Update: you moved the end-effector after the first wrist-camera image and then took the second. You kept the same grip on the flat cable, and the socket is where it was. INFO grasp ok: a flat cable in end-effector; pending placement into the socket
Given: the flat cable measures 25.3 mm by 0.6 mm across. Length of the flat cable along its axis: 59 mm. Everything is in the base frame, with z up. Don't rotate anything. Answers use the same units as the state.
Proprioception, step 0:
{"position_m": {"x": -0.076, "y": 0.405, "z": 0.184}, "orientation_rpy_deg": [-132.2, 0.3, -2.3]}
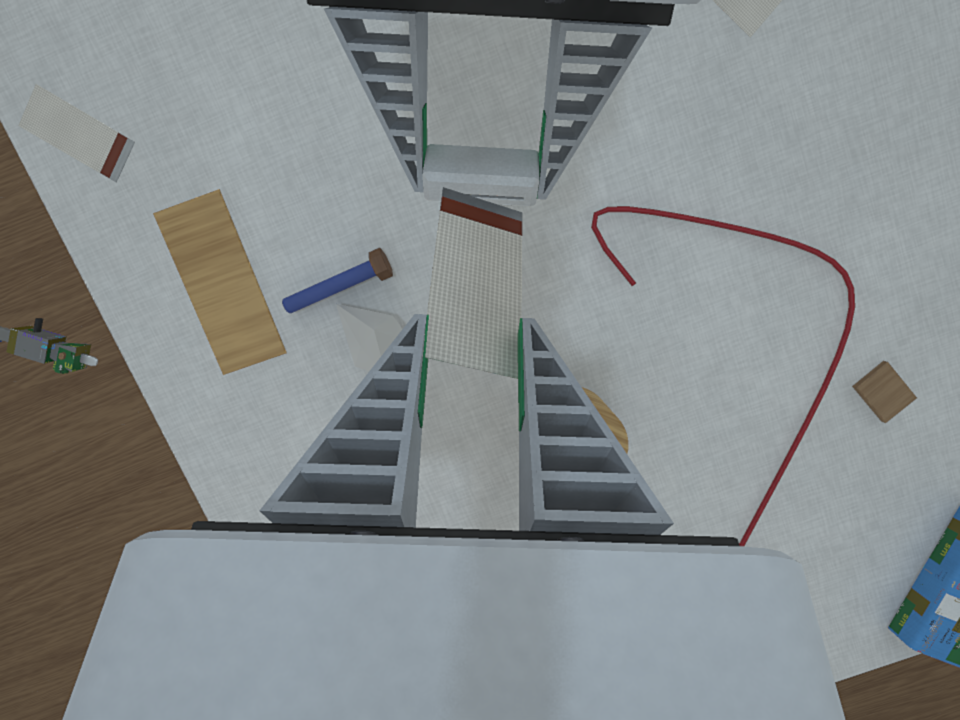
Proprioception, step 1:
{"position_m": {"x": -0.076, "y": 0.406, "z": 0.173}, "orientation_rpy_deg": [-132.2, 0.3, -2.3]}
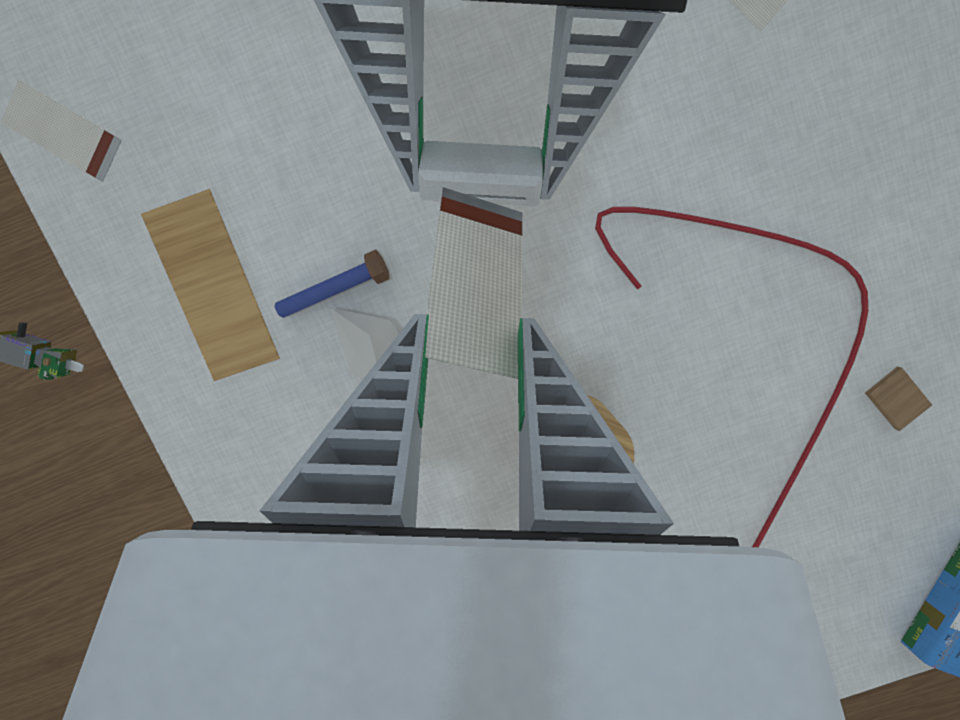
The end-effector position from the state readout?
{"x": -0.076, "y": 0.406, "z": 0.173}
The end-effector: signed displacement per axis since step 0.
{"x": 0.000, "y": 0.001, "z": -0.011}
